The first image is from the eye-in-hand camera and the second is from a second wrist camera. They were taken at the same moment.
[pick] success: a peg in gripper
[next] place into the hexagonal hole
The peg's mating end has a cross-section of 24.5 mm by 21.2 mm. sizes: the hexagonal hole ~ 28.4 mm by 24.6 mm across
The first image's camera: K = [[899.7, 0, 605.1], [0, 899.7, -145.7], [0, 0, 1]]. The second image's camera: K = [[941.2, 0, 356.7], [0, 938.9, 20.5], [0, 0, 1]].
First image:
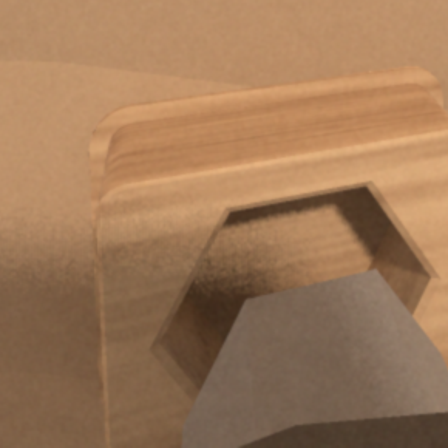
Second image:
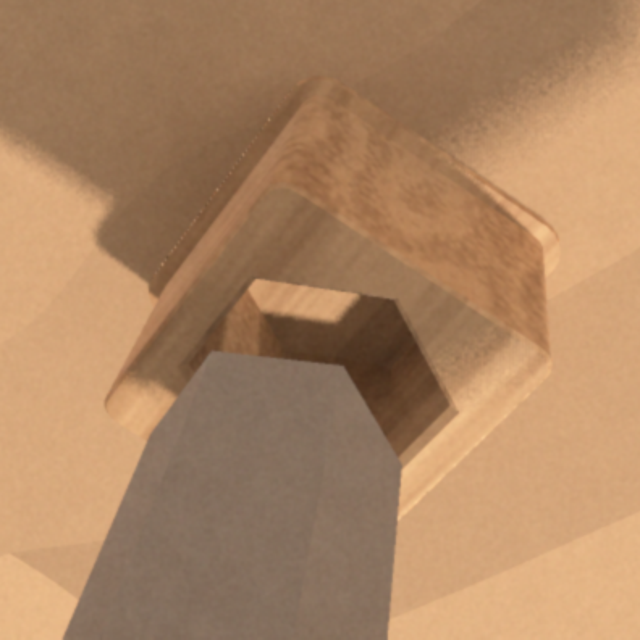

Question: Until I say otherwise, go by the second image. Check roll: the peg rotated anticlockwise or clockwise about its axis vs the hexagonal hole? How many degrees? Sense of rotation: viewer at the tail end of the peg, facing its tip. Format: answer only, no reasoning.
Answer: 1° anticlockwise

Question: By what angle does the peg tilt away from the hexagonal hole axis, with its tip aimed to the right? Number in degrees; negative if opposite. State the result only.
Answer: -1

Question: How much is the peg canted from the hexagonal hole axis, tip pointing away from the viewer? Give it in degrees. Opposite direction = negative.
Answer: 2

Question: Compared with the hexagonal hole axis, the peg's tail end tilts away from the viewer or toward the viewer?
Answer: Toward

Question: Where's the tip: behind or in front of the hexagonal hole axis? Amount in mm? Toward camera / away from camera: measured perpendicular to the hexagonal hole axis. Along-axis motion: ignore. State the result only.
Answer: 0.9 mm in front

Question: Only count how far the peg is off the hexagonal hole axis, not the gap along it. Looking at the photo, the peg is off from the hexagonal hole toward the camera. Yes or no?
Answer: Yes
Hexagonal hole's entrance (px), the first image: (304, 311)
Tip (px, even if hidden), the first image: (317, 382)
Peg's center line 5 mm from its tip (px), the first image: (323, 412)
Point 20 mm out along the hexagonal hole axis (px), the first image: (334, 424)
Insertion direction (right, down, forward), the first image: [-0.43, -0.04, 0.90]
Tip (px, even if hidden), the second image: (276, 441)
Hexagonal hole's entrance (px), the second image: (316, 389)
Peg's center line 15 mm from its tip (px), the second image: (241, 578)
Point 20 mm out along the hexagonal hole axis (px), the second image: (274, 555)
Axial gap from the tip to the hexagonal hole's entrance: 9.0 mm
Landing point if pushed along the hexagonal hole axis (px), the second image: (295, 376)
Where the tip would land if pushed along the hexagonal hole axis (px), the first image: (305, 335)
